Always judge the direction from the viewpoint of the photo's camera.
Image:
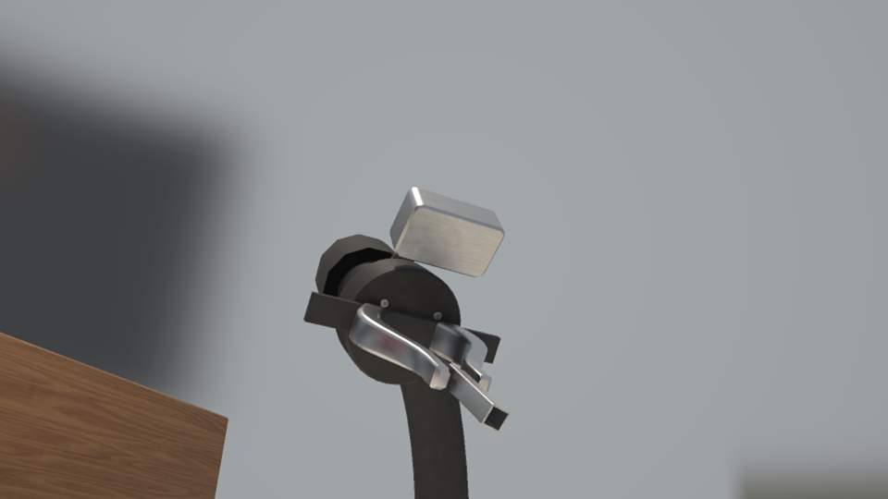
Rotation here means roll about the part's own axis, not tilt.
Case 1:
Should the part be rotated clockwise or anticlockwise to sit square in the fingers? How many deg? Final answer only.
14° anticlockwise
